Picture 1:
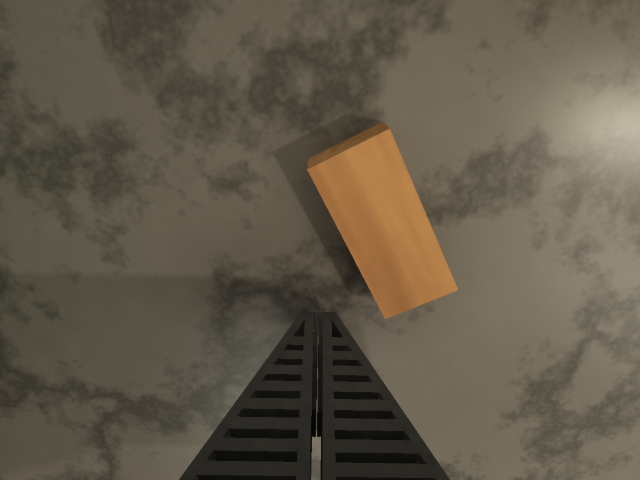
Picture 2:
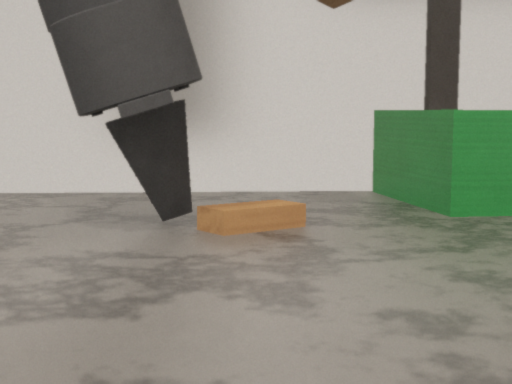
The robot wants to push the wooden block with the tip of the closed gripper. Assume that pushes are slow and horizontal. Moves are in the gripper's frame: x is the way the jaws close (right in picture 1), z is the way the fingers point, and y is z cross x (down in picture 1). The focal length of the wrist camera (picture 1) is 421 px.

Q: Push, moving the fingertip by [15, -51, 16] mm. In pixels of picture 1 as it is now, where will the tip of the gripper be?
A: [376, 159]

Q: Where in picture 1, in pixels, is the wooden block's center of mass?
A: [384, 225]

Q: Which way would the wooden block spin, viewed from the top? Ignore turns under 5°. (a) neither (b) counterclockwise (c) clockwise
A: c
